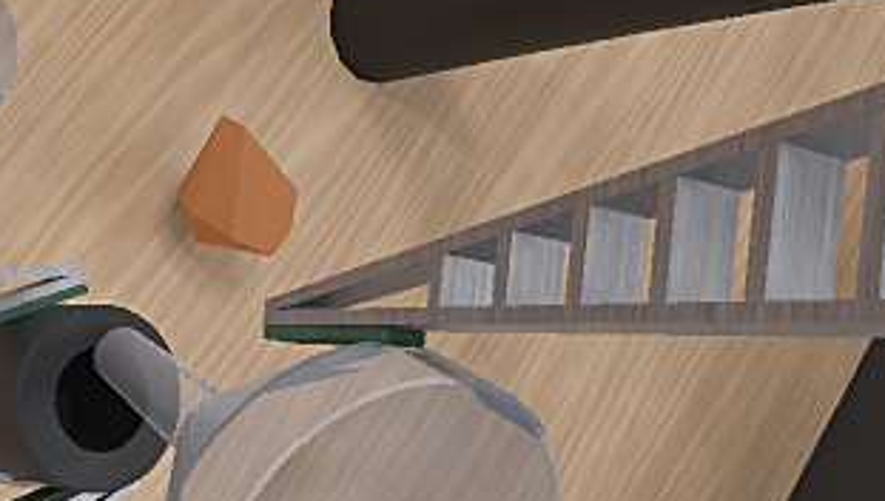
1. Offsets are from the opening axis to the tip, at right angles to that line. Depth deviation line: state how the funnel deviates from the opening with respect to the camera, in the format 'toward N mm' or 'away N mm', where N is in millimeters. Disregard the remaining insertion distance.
away 1.4 mm
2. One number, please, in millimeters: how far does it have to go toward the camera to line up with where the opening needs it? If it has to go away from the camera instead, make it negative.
+1.4 mm
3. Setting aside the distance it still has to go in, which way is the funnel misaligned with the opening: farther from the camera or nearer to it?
Farther
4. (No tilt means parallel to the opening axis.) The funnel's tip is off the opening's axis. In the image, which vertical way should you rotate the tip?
Down
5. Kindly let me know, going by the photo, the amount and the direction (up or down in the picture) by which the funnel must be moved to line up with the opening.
Down, 6.8 mm
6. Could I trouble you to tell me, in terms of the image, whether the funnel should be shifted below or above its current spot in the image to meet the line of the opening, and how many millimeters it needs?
Below, 6.8 mm
